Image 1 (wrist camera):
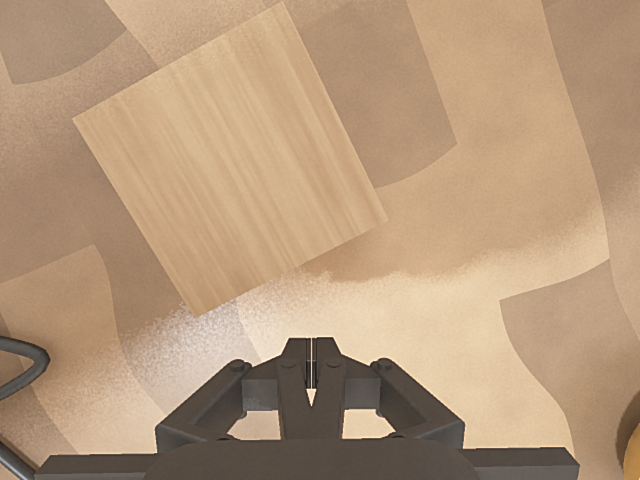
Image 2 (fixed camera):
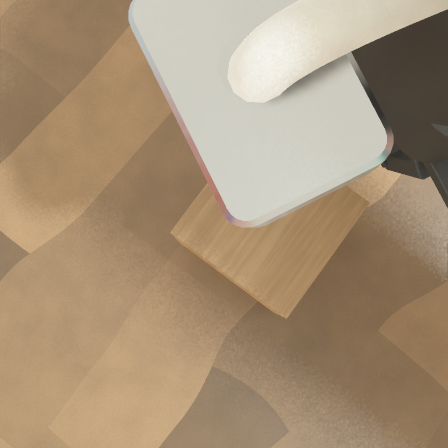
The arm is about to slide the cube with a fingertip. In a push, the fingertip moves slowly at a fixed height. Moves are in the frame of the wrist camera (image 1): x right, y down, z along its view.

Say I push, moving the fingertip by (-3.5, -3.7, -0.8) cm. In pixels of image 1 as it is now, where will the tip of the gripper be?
(205, 244)

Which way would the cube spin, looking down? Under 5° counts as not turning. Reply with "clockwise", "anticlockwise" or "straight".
clockwise

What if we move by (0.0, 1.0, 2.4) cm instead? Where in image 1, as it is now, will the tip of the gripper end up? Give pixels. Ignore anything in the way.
(312, 357)

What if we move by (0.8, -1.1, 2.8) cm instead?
(332, 305)

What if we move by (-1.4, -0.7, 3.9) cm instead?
(281, 309)
